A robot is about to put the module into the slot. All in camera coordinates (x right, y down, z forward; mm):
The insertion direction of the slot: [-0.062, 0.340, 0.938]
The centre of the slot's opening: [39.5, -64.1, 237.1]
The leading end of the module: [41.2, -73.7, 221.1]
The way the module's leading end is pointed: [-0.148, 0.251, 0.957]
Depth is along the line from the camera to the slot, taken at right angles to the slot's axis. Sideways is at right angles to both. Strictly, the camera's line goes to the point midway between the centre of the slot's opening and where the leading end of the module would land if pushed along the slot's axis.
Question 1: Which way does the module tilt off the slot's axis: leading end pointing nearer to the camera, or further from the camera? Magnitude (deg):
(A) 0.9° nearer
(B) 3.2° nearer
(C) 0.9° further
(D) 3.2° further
D

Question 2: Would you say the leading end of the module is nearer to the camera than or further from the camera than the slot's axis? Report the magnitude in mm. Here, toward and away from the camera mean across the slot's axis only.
3.6 mm further

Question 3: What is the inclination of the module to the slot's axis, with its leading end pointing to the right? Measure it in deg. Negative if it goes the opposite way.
-6.5
